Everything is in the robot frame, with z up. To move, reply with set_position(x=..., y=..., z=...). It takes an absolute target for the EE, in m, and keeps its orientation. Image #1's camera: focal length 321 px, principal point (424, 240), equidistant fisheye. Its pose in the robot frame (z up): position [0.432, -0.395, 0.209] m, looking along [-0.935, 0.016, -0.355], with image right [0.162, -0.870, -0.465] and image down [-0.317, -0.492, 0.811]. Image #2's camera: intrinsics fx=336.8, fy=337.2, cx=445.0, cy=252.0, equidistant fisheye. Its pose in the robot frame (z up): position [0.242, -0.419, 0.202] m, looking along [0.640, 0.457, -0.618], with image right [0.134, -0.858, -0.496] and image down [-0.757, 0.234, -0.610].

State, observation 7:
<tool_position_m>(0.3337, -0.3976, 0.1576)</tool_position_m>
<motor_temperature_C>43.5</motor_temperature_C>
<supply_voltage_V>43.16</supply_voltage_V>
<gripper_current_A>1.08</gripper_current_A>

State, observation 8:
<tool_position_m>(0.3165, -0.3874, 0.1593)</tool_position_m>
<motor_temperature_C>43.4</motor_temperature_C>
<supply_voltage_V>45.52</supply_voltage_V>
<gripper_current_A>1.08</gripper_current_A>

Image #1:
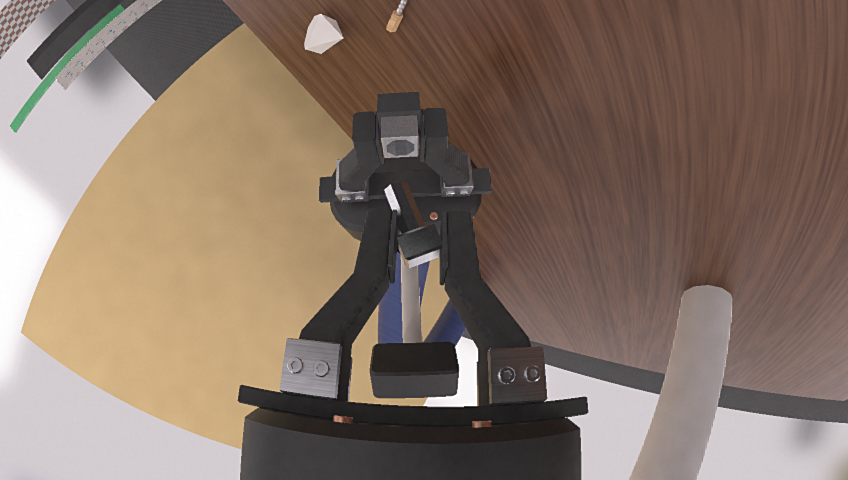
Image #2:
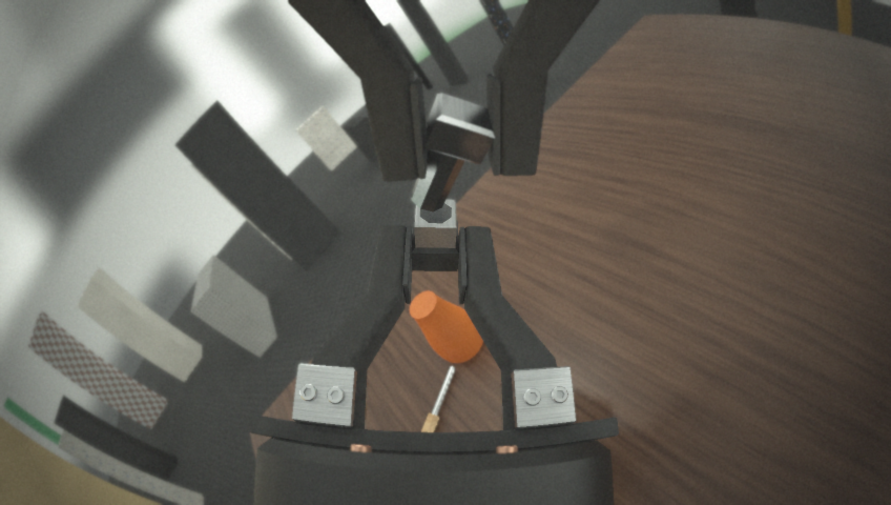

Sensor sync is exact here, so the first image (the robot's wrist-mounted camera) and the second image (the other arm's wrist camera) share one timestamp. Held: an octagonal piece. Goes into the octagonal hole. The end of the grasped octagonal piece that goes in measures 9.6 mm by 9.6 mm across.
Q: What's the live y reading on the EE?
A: -0.3874 m
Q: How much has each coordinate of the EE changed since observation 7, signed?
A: (-0.0172, 0.0102, 0.0017)
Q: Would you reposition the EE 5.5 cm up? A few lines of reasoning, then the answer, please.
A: Now at (0.3165, -0.3874, 0.1593)
Move by (0.0000, 0.0000, 0.0550)
x: 0.3165 + 0.0000 = 0.3165
y: -0.3874 + 0.0000 = -0.3874
z: 0.1593 + 0.0550 = 0.2143
So: set_position(x=0.3165, y=-0.3874, z=0.2143)
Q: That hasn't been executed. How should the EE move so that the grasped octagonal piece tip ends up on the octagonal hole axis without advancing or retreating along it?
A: set_position(x=0.3256, y=-0.3887, z=0.1585)
